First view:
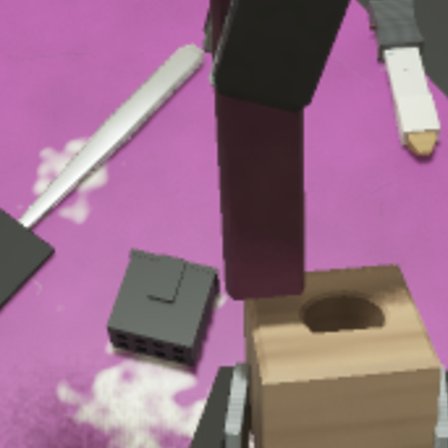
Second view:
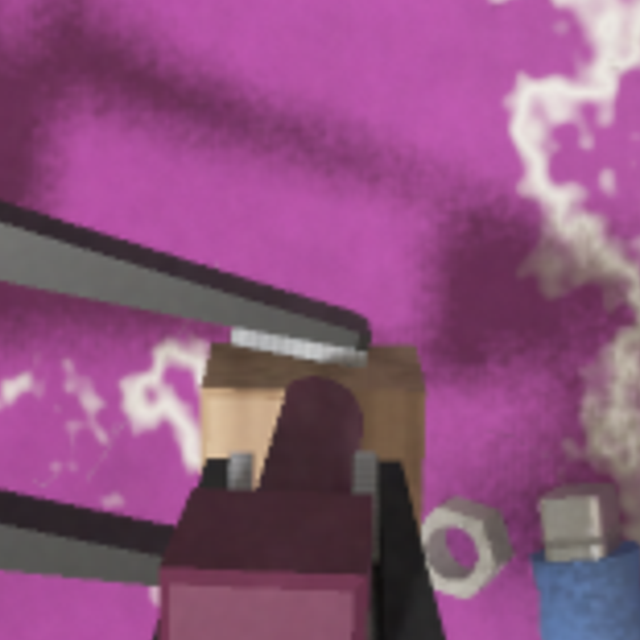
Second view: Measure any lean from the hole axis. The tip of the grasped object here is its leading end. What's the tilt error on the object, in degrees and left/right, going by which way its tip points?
3° right
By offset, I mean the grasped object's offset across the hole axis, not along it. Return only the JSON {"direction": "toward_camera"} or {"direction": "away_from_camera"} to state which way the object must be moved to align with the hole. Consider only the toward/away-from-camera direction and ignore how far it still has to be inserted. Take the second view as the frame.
{"direction": "away_from_camera"}
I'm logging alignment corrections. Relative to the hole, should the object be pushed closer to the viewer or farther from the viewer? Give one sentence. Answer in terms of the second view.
It should be pushed farther from the viewer.
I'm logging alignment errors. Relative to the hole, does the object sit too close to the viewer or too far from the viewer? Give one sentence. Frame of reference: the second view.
It sits too close to the viewer.
